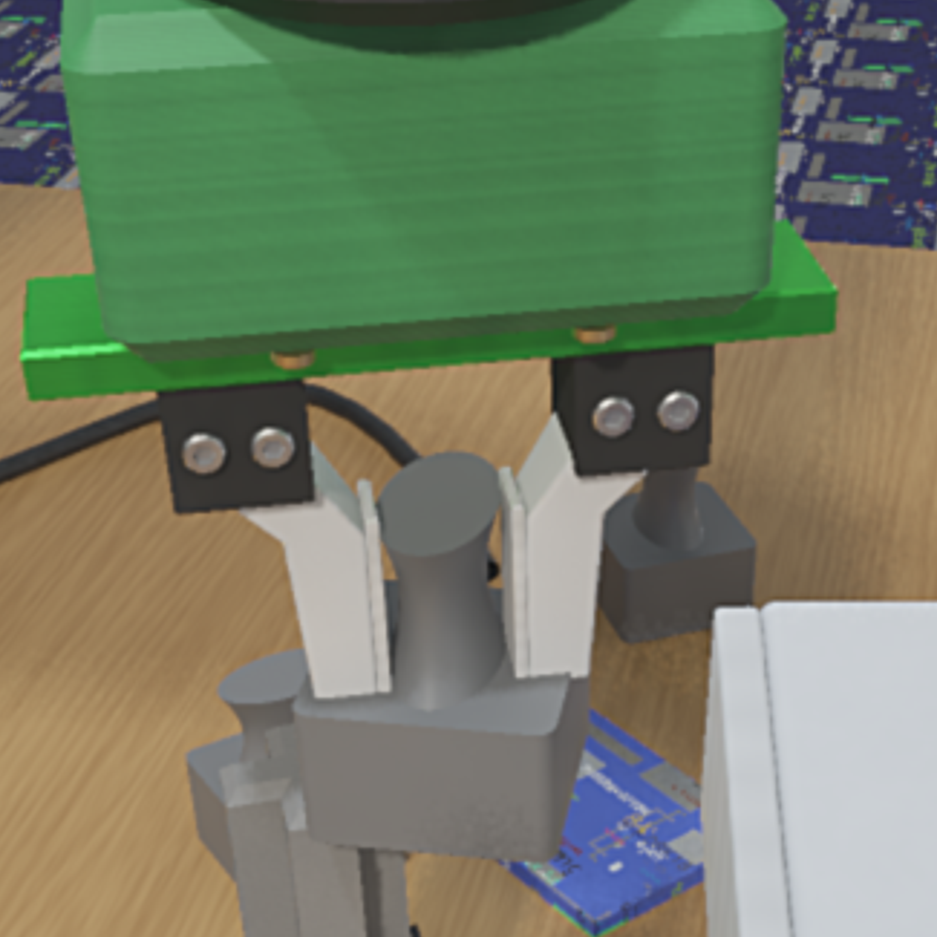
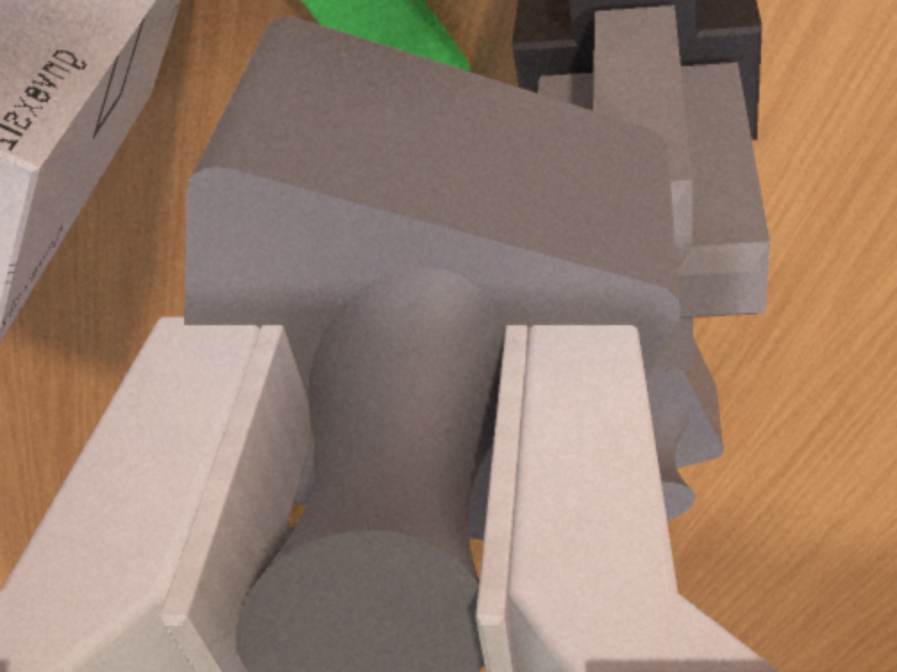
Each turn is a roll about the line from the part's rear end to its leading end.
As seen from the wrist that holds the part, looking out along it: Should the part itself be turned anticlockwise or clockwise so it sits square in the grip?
Anticlockwise
